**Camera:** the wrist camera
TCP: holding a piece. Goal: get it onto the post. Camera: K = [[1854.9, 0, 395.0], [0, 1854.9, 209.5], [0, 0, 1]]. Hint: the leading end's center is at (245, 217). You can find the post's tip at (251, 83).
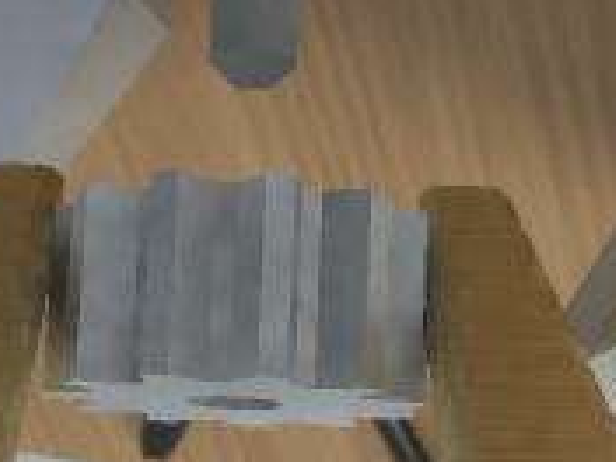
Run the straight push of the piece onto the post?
Yes. It's lined up and straight, so push it straight on.

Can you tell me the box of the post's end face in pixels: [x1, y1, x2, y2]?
[228, 75, 275, 90]

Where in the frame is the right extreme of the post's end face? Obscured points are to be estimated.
(275, 84)

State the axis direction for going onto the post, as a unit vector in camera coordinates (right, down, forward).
[0.03, -0.97, 0.23]

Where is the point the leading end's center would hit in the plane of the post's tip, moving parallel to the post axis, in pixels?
(251, 83)
